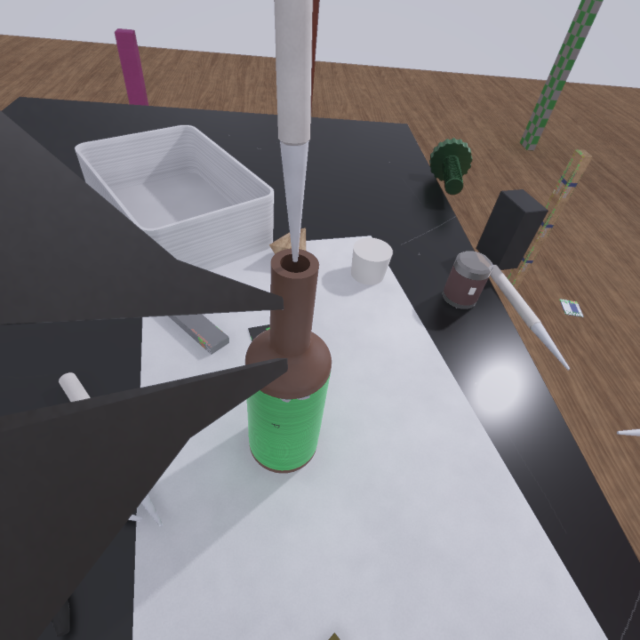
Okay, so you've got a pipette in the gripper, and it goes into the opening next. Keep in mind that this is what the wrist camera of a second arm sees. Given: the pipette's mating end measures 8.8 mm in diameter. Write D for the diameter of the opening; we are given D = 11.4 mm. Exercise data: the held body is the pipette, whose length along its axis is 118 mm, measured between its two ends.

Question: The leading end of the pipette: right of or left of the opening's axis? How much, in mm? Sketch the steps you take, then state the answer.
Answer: Leading end at (295, 260), opening at (295, 263)
Gap along the axis ≈ 1.1 mm
Pushed straight in, it lands at (295, 263)
Its miss has a component of 0.1 px left
Scale that way ≈ 2.67 px/mm
Offset = 0.1 / 2.67 = 0.0 mm
Final answer: 0.0 mm
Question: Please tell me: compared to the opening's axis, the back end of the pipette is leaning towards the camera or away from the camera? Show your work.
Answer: Leading end at (295, 260)
50 mm back along its center line: (294, 117)
If it were straight, that would be at (304, 122)
The difference has a component of 5.0 px away from the camera
At about 1.31 px/mm, that's 5.0 / 1.31 = 3.8 mm
Its back end leans asin(3.8 / 50) = 4° that way, so its leading end points towards the camera
Final answer: Away
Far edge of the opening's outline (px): (295, 253)
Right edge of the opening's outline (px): (310, 264)
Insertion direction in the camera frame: [-0.09, 0.70, 0.71]
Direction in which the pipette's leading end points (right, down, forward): [-0.03, 0.75, 0.66]
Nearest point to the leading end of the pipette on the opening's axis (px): (295, 260)
